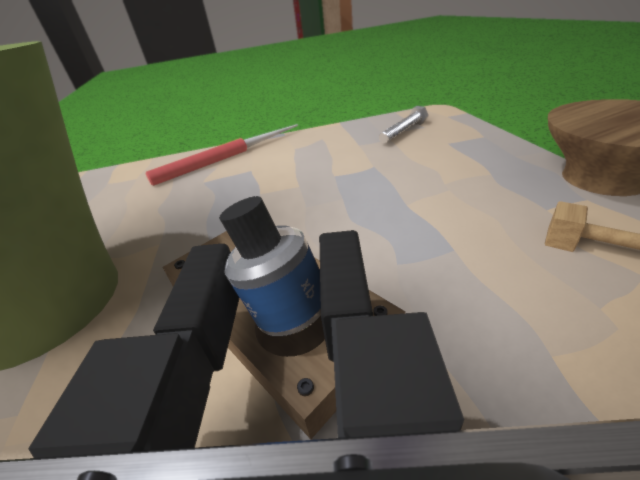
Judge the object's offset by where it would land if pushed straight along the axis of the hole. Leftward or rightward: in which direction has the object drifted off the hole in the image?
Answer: Rightward

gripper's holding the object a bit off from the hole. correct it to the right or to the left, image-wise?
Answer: to the left

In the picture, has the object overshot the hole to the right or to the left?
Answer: It has overshot to the right.

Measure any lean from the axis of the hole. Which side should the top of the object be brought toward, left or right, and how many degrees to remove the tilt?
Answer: Right, 12°

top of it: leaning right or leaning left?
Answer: left

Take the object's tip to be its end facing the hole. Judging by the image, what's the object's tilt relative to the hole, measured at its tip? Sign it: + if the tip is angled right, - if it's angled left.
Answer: 12°

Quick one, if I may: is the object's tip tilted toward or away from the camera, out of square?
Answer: Toward

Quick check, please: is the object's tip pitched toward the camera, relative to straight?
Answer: Yes

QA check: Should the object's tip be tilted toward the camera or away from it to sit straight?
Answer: The tip should be tilted 10° away from the camera.

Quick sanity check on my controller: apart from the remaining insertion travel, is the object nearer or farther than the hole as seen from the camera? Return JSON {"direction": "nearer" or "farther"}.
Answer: {"direction": "nearer"}
